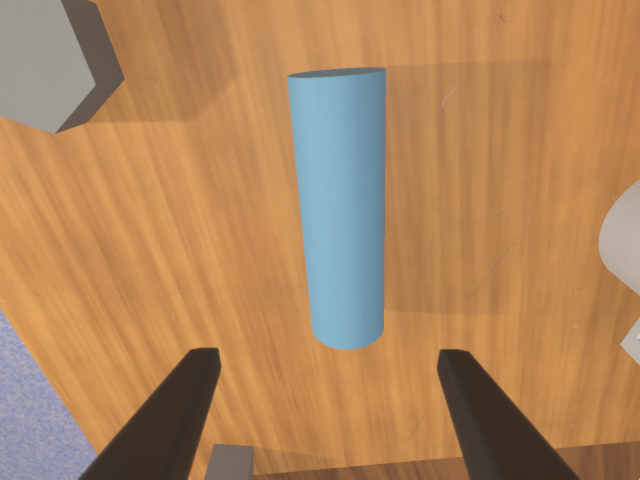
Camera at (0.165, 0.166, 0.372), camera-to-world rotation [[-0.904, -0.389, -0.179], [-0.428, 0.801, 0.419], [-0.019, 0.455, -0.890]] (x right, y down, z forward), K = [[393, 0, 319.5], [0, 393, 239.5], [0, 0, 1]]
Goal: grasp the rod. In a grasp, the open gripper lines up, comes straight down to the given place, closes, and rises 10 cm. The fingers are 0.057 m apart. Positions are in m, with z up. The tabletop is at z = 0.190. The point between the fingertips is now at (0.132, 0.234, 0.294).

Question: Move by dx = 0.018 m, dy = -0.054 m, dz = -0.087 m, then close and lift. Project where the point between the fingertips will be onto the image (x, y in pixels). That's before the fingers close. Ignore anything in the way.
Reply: (346, 89)

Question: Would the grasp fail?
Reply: No
